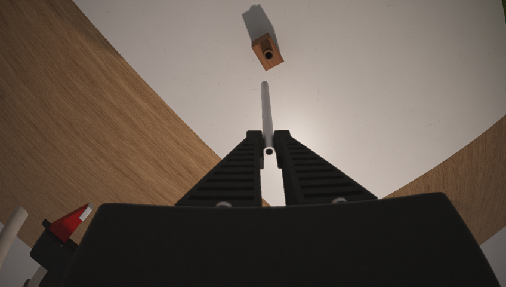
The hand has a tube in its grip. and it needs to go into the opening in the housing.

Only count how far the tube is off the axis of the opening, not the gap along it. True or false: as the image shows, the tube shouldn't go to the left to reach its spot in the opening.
True

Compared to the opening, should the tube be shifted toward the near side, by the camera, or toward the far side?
Toward the near side, 14.9 mm.

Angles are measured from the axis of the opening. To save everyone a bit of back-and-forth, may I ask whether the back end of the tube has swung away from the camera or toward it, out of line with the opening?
Toward
